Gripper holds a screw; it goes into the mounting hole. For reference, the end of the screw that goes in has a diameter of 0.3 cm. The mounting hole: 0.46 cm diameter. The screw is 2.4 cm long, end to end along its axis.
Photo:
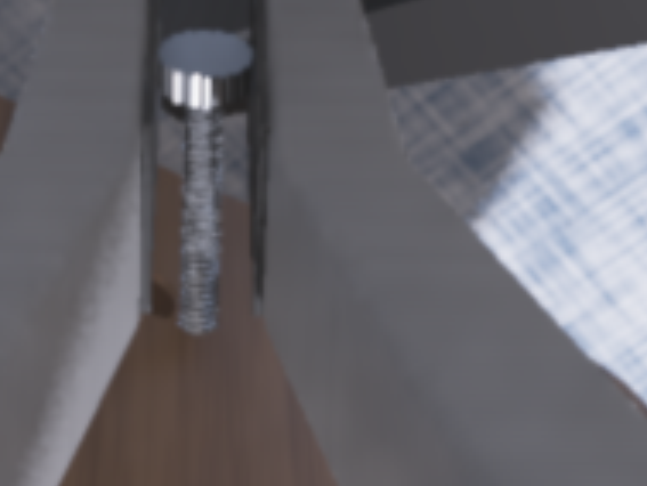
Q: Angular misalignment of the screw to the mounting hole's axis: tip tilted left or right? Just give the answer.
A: right

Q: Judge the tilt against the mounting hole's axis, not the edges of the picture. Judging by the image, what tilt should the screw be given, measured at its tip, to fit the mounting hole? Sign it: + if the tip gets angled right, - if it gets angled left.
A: -24°

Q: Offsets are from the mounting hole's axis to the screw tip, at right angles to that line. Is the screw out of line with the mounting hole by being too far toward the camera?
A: Yes

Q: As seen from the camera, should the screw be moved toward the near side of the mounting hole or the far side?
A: far

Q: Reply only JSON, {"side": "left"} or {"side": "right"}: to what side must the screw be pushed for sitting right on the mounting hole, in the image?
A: {"side": "left"}

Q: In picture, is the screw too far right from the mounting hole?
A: Yes

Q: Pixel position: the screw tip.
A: (199, 324)

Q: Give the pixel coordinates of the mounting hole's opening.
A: (152, 292)

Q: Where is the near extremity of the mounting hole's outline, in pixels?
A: (143, 306)

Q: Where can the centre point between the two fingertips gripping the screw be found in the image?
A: (205, 37)

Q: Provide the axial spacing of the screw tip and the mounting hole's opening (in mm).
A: 1

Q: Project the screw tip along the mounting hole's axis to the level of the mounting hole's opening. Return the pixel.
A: (194, 331)
